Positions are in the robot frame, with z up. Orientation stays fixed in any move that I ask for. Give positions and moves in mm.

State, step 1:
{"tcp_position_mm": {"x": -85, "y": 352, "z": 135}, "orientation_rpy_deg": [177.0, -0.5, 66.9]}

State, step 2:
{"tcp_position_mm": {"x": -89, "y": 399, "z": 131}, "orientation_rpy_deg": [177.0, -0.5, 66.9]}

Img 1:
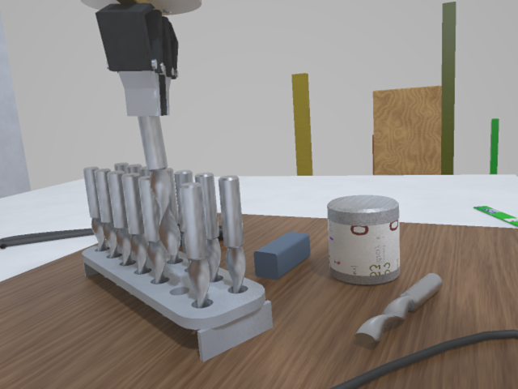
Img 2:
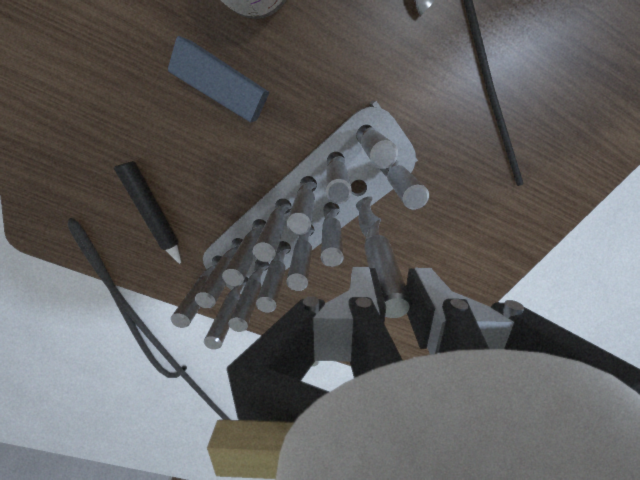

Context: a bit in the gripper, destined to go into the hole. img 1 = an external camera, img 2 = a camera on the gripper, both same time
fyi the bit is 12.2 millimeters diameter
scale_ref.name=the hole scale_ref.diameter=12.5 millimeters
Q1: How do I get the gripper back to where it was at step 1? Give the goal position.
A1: {"x": -85, "y": 352, "z": 135}

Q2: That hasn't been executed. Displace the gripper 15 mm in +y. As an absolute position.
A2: {"x": -89, "y": 414, "z": 131}
